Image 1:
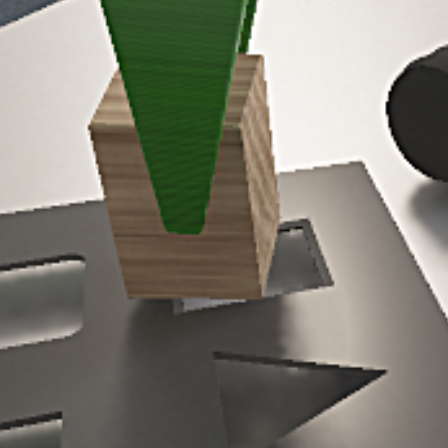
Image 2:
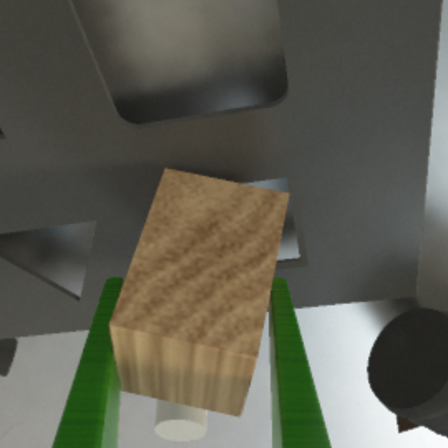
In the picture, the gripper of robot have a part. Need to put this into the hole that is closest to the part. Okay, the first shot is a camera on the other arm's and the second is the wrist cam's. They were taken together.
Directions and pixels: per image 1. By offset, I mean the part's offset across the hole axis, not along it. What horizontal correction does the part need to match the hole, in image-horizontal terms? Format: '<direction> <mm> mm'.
right 8 mm
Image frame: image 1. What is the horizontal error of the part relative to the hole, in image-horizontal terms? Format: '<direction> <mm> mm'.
left 8 mm
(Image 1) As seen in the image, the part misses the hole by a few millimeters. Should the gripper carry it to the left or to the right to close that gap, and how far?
To the right, 8 mm
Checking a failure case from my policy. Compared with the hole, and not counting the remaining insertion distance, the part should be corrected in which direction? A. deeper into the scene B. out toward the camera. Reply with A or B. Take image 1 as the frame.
A
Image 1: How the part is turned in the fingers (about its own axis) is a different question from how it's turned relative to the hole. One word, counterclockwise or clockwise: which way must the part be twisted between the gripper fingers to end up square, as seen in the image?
counterclockwise
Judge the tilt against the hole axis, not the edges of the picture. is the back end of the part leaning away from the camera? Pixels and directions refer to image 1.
no
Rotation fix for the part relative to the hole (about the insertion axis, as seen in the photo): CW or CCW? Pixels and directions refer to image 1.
CCW
